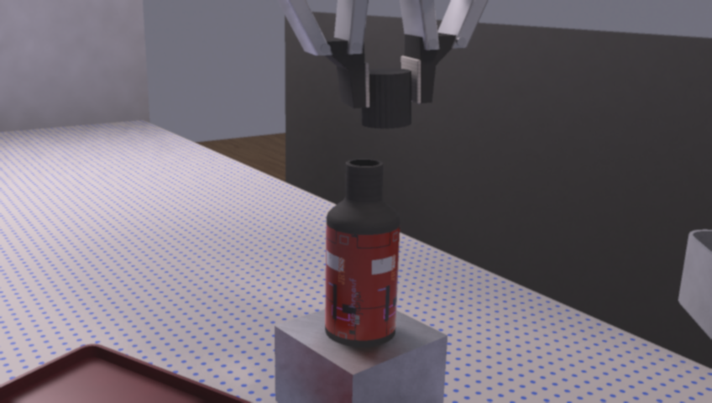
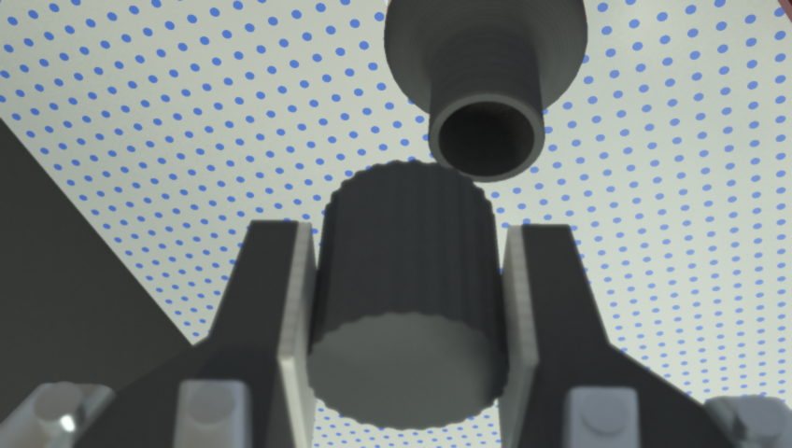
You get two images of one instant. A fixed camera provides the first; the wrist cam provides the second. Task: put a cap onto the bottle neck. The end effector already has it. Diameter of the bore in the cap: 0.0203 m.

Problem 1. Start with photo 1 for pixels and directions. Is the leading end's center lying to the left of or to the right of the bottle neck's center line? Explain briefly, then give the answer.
Leading end at (386, 123), bottle neck at (364, 162)
Gap along the axis ≈ 19.6 mm
Pushed straight on, it lands at (385, 161)
Its miss has a component of 20.5 px right
Scale that way ≈ 1.95 px/mm
Offset = 20.5 / 1.95 = 10.5 mm
So: right
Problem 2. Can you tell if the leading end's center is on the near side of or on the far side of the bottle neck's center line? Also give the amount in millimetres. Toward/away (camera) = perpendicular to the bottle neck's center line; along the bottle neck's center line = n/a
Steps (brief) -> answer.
Photo 1: leading end at (386, 123), bottle neck at (364, 162)
Photo 2: leading end at (409, 225), bottle neck at (486, 140)
Let g be the gap along the axis, d the offset away from photo 1's camera, and s the offset to the right in photo 1
s ≈ 10.5 mm
In photo 1 it looks 20.0 mm out along the axis: 0.97 g + 0.23 d = 20.0
In photo 2 it looks 12.1 mm out along the axis: 0.62 g + 0.72 d - 0.31 s = 12.1
Solving: g = 19.6 mm, d = 4.5 mm
So: far side, 4.5 mm
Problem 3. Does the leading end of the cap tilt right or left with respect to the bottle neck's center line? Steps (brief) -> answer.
Leading end at (386, 123)
20 mm back along its center line: (386, 84)
If it were straight, that would be at (387, 84)
The difference has a component of 1.9 px left
At about 2.0 px/mm, that's 1.9 / 2.0 = 1.0 mm
Its rear end leans asin(1.0 / 20) = 3° that way, so its leading end points right
So: right
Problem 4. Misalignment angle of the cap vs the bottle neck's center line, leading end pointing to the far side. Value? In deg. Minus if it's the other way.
1
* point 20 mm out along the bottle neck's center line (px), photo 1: (365, 124)
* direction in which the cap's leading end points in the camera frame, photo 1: [0.03, 0.96, 0.29]
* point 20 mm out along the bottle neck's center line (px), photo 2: (487, 226)
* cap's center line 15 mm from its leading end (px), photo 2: (407, 304)
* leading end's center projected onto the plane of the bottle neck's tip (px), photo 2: (416, 142)
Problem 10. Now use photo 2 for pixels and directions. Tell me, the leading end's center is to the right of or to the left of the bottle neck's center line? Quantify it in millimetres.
left, 11.4 mm
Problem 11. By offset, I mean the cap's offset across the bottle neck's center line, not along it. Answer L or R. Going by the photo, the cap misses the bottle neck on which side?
L
